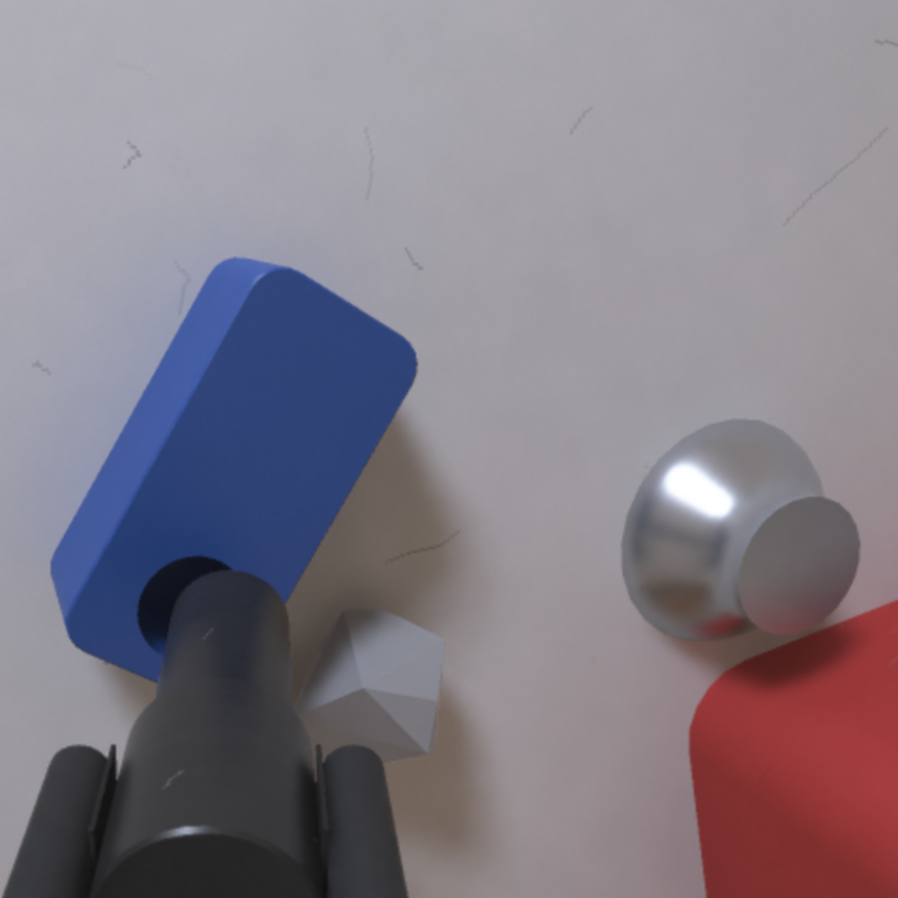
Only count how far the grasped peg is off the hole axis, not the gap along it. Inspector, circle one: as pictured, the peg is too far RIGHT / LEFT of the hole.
Right
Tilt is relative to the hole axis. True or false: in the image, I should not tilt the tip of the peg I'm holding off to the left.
False
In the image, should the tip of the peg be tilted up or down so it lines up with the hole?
down
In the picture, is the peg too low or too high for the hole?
It's too high in the picture.
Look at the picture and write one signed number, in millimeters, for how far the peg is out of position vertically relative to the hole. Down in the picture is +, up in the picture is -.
-2 mm
